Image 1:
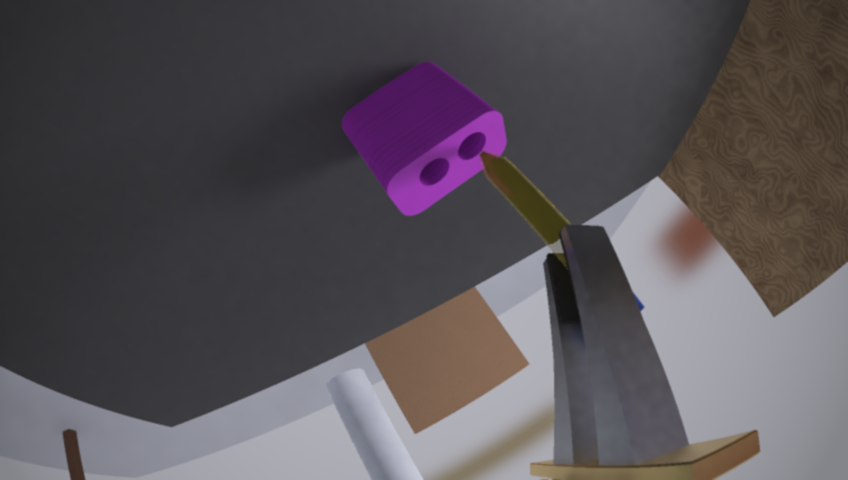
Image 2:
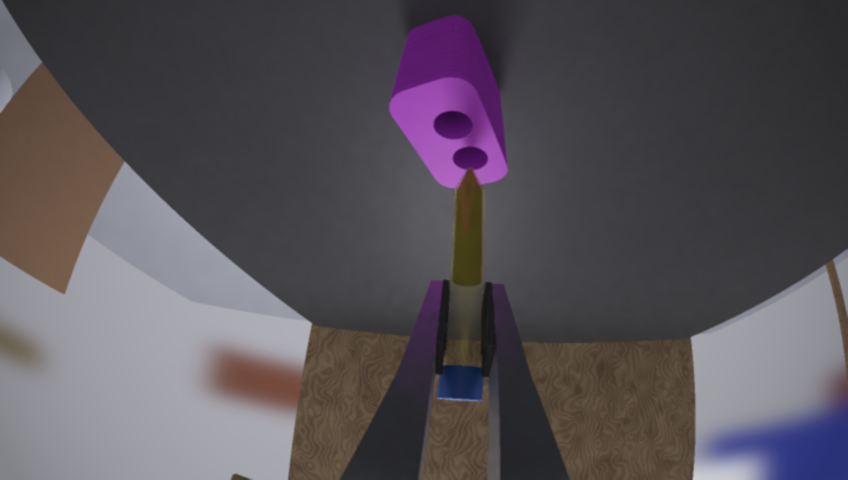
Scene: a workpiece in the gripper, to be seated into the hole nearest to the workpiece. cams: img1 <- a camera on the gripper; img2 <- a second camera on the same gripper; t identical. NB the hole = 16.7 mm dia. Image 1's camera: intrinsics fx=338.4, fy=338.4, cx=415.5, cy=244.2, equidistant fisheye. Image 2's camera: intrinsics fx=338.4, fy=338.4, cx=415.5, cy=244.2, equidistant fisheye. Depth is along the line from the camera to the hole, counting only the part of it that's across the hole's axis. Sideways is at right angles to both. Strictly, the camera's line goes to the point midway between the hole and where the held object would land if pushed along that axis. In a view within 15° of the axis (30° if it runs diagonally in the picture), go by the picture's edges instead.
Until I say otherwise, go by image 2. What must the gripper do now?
It's lined up and straight, so slide it straight in.
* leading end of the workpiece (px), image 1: [481, 152]
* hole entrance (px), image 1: [472, 146]
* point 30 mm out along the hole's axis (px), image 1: [511, 186]
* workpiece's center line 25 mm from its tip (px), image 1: [514, 186]
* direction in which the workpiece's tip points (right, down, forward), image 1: [-0.49, -0.72, 0.49]
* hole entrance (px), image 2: [470, 158]
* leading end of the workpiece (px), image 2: [469, 169]
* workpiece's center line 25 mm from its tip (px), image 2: [469, 215]
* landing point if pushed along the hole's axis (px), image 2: [469, 160]
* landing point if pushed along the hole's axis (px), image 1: [474, 145]
